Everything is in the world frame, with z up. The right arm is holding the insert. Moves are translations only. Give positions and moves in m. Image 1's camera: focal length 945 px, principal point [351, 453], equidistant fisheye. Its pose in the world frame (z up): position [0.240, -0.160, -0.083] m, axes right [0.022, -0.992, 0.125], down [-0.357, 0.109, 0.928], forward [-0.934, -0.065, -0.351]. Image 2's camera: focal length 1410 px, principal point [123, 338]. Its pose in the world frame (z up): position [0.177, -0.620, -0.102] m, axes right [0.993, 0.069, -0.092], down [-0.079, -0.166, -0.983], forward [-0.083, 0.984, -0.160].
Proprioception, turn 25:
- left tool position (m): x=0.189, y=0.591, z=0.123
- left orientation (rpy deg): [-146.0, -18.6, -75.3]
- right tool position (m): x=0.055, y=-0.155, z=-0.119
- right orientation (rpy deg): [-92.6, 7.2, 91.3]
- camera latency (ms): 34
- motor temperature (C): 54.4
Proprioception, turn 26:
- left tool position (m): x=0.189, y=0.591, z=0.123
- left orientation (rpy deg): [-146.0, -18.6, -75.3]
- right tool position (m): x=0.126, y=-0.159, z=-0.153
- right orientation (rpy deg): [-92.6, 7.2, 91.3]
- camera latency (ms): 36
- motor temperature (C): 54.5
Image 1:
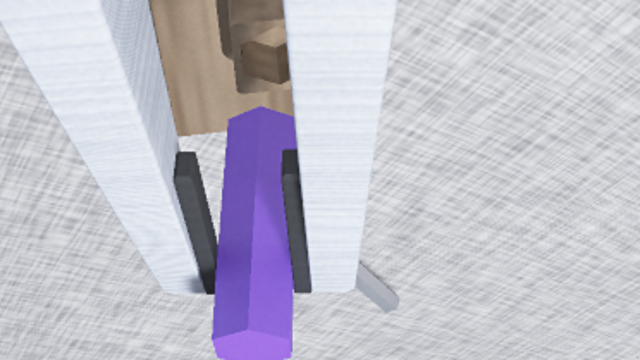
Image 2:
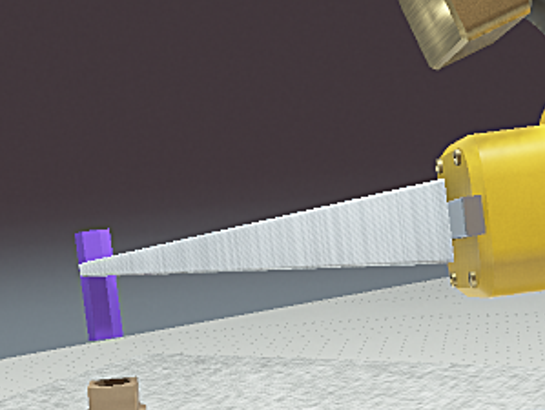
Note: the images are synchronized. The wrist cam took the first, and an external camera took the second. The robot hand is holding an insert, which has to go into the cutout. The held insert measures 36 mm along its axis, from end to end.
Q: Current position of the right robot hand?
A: x=0.126, y=-0.159, z=-0.153

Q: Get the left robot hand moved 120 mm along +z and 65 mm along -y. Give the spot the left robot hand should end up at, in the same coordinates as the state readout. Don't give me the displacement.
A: x=0.189, y=0.526, z=0.243

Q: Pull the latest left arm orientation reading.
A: [-146.0, -18.6, -75.3]

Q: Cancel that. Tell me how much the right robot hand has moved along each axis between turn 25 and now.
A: x=0.071, y=-0.004, z=-0.034

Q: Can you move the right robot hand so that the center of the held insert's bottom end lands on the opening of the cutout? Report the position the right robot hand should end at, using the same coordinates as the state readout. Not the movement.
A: x=0.127, y=-0.162, z=-0.167
